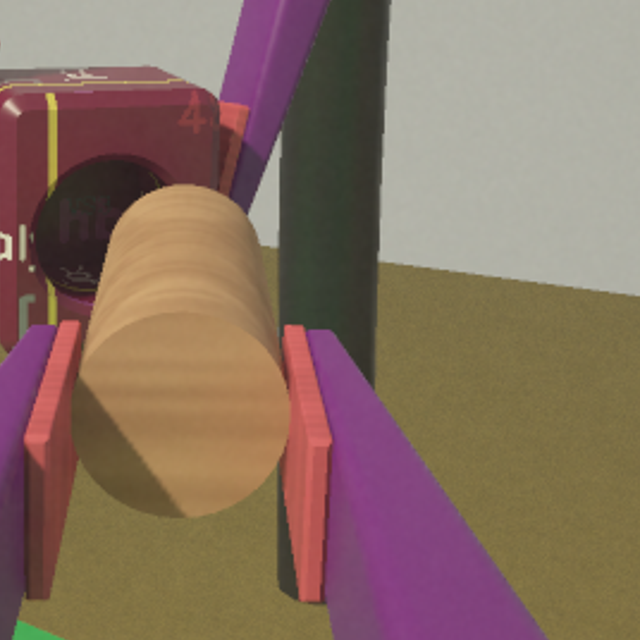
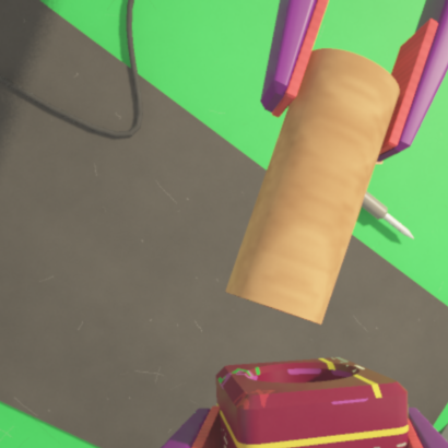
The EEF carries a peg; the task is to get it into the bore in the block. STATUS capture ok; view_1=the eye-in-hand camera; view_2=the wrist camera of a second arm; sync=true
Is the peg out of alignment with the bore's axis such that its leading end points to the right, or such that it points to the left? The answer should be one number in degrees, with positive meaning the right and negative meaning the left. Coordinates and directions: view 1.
21
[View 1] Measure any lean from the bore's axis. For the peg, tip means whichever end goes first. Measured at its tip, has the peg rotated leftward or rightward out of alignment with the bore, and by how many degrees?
Rightward, 21°
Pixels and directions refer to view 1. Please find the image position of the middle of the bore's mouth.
(112, 236)
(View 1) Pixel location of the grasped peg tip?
(184, 259)
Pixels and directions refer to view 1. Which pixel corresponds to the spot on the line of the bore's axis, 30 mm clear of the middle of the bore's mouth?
(179, 297)
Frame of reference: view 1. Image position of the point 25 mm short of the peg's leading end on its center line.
(183, 317)
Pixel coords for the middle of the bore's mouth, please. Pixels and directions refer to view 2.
(302, 371)
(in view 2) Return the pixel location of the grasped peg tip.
(273, 308)
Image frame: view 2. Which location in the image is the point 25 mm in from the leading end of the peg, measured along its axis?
(309, 203)
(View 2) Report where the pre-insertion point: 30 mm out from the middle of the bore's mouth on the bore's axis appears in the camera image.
(298, 240)
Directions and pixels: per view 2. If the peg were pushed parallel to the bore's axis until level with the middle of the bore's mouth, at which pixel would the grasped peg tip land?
(275, 373)
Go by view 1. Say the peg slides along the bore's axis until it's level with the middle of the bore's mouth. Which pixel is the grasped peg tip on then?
(151, 232)
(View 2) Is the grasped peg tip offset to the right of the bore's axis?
no
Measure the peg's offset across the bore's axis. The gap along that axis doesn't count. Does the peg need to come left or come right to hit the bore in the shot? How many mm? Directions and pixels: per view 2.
Right, 6.1 mm
